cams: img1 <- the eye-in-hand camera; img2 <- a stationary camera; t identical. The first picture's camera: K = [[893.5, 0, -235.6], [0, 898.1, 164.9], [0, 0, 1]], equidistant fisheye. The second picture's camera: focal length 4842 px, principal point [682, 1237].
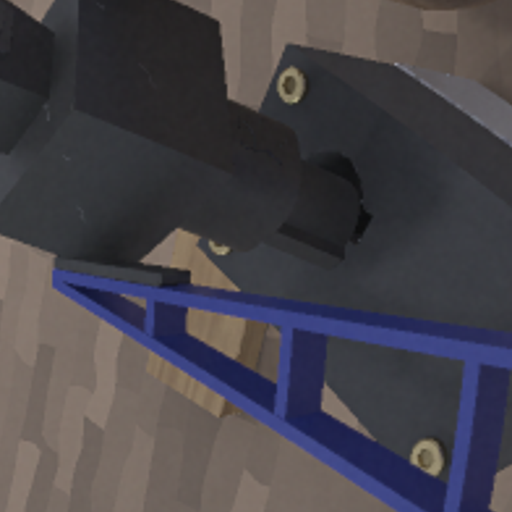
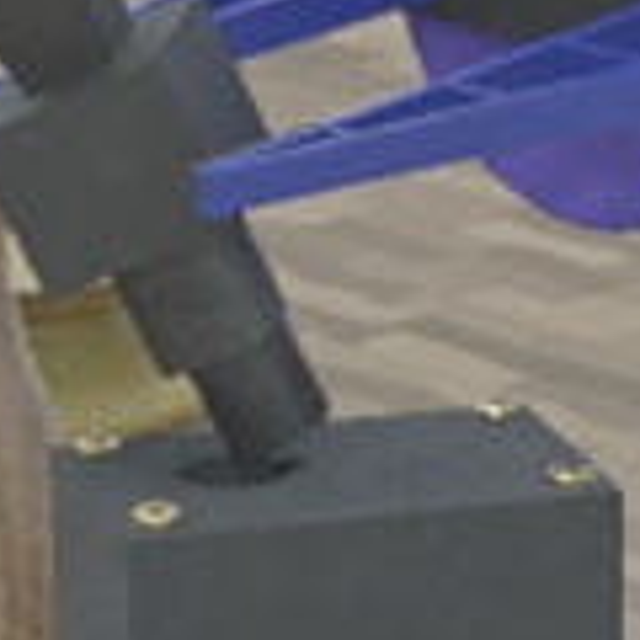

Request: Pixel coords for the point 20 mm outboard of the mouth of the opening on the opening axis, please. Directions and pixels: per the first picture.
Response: [251, 195]
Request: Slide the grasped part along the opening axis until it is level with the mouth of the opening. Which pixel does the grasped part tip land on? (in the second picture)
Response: [275, 467]
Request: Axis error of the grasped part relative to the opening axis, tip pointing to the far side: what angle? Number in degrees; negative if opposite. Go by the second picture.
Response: 0
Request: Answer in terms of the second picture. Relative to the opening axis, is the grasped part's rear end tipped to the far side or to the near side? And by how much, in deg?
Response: 0°
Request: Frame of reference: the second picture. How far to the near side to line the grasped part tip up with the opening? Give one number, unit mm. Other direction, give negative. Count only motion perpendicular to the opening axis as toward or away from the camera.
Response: 1.0
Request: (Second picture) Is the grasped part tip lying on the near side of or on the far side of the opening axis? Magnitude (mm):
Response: 1.0 mm to the far side
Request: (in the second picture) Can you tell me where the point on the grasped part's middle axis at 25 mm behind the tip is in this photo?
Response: [188, 271]
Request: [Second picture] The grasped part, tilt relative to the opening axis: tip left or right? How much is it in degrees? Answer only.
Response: 25° right
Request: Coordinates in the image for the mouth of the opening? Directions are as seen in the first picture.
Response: [325, 196]
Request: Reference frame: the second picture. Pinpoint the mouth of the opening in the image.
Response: [231, 470]
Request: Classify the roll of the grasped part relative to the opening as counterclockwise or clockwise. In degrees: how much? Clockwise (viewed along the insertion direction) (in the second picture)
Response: 27° clockwise
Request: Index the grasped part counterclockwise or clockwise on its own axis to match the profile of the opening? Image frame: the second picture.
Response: counterclockwise
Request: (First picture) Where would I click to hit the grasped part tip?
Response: [333, 220]
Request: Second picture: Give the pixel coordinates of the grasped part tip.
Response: [274, 437]
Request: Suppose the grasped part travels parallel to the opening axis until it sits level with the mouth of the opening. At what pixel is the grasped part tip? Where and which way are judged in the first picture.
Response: [347, 219]
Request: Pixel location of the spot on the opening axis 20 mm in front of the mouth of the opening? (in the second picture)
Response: [226, 323]
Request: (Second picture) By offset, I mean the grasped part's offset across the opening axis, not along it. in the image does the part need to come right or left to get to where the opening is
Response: left
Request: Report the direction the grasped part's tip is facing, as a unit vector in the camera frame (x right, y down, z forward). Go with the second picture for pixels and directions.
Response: [0.41, 0.80, 0.44]
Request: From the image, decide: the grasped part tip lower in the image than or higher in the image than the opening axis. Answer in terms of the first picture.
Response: lower
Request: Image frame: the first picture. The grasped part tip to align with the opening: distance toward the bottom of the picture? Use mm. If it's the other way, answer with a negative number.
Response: -3.8
